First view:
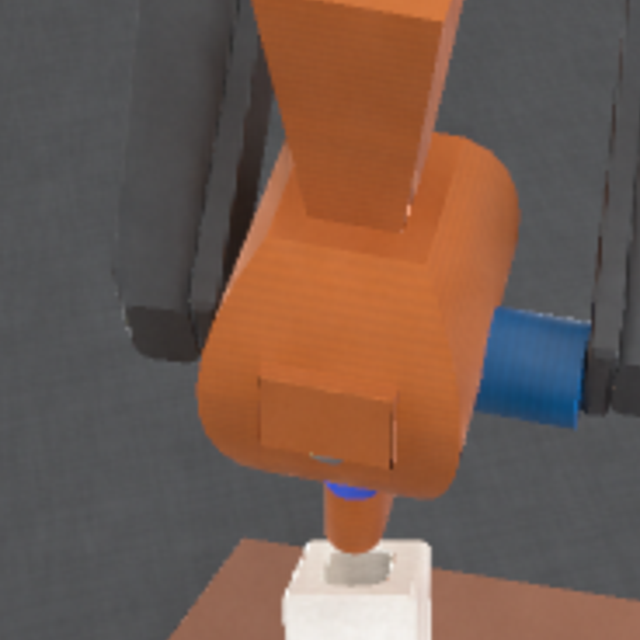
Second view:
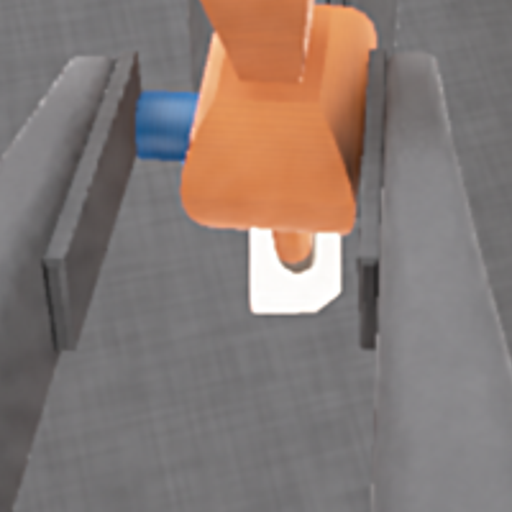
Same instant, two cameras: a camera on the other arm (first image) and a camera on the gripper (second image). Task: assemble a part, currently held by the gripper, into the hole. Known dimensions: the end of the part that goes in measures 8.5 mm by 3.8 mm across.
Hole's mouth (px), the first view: (358, 566)
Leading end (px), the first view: (361, 510)
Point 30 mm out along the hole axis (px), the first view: (338, 101)
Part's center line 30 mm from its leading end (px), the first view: (369, 134)
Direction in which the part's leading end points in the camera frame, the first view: [-0.10, 0.60, 0.80]
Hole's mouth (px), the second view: (297, 230)
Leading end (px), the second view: (295, 229)
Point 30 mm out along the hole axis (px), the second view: (311, 198)
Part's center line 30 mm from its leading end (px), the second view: (272, 23)
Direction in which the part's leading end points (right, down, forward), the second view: [0.03, 0.68, 0.73]
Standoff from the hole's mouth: 3.8 mm
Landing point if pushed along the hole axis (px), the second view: (294, 232)
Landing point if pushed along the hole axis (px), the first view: (363, 565)
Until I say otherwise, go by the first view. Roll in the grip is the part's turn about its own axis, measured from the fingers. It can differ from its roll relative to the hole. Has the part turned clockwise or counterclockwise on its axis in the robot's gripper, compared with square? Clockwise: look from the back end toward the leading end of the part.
Clockwise
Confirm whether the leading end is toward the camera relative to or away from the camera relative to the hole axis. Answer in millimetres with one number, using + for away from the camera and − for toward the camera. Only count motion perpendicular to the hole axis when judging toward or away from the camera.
0.2
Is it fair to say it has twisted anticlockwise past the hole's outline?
No
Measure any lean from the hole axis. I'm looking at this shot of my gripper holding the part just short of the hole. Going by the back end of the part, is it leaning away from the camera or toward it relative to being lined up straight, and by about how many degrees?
Toward the camera, 31°
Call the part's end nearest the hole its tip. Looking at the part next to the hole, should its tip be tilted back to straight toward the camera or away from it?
Its tip should be tilted back toward the camera.
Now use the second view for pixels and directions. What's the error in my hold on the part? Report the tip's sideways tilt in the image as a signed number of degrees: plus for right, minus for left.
6°
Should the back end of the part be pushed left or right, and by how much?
Right, 6°
